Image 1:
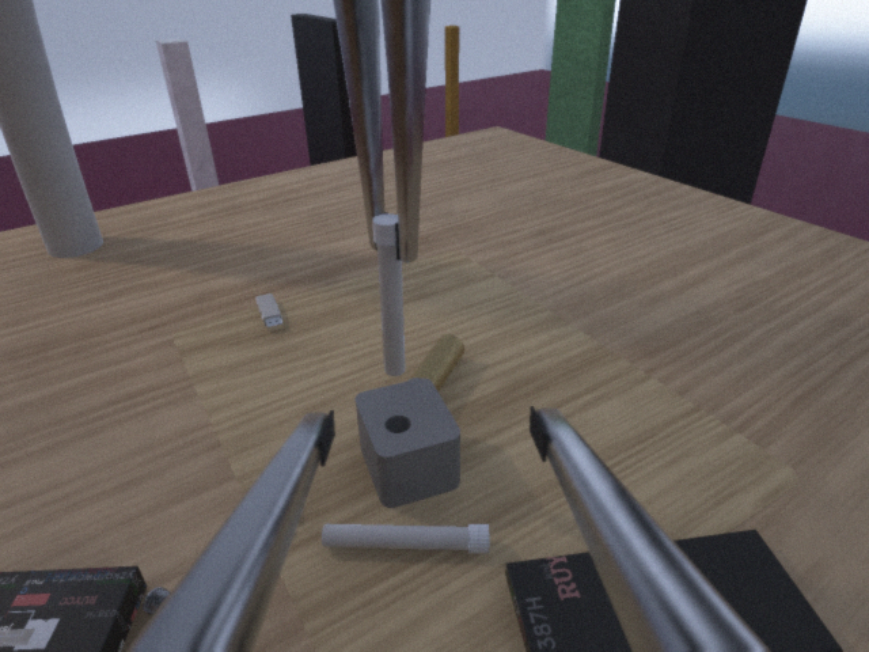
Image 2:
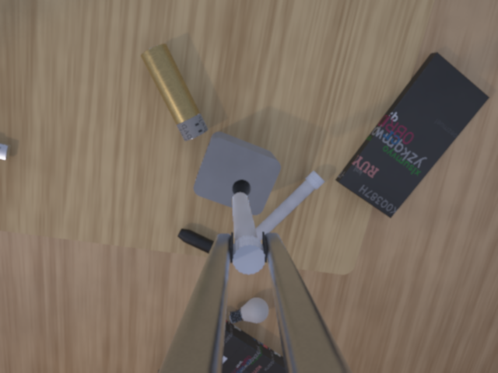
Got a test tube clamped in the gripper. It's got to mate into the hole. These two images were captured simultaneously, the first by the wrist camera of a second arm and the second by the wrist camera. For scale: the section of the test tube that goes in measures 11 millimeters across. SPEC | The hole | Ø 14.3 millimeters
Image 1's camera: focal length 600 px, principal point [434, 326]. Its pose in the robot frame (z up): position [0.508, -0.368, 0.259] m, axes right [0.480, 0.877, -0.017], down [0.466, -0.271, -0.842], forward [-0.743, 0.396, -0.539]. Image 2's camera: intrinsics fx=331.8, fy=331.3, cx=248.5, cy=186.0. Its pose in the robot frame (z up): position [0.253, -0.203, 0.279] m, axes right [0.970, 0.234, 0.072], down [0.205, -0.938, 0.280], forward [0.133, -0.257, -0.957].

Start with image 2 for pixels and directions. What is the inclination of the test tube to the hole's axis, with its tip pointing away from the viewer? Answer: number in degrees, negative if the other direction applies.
+1
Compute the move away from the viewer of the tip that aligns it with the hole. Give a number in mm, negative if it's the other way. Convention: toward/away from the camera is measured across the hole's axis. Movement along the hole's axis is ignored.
+2.6
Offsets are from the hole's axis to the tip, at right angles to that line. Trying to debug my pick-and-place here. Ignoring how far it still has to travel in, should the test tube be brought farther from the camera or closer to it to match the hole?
Farther
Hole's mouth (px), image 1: [397, 424]
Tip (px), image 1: [394, 370]
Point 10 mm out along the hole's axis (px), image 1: [397, 410]
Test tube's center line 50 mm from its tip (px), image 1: [390, 285]
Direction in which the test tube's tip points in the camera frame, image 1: [0.00, 0.85, 0.53]
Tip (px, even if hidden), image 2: [240, 200]
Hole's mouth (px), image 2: [241, 188]
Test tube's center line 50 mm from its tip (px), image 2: [244, 229]
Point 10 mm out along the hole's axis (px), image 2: [242, 192]
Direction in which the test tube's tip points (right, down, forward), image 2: [-0.07, -0.26, 0.96]
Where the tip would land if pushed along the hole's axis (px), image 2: [238, 185]
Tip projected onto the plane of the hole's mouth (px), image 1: [398, 419]
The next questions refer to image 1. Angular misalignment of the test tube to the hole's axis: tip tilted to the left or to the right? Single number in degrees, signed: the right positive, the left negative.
-1
